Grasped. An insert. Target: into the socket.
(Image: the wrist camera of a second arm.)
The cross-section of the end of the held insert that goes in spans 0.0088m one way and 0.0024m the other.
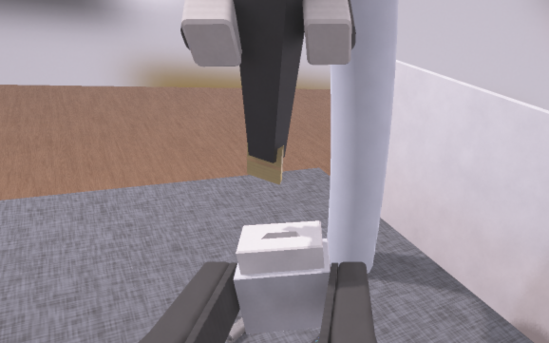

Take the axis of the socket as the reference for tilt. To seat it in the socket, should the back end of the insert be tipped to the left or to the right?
left
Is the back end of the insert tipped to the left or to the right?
right
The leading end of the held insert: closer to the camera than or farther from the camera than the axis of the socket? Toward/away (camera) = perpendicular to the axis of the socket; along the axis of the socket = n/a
Farther
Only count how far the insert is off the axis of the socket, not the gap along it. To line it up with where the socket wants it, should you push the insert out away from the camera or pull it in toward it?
Pull in
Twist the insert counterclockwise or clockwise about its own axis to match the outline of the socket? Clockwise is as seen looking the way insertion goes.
Counterclockwise
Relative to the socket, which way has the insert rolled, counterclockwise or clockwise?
Clockwise
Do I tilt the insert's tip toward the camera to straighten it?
Yes.
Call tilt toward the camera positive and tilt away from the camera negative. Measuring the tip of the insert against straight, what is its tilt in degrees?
-5°
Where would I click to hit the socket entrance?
(281, 234)
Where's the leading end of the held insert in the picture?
(266, 177)
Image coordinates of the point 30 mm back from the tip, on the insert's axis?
(270, 30)
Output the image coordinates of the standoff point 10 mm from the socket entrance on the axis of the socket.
(275, 196)
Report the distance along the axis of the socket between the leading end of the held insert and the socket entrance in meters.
0.0130 m
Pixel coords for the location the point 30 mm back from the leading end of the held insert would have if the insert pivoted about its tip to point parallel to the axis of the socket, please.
(243, 26)
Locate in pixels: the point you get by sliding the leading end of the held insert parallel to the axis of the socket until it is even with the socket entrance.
(273, 227)
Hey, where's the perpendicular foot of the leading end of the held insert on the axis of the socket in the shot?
(273, 184)
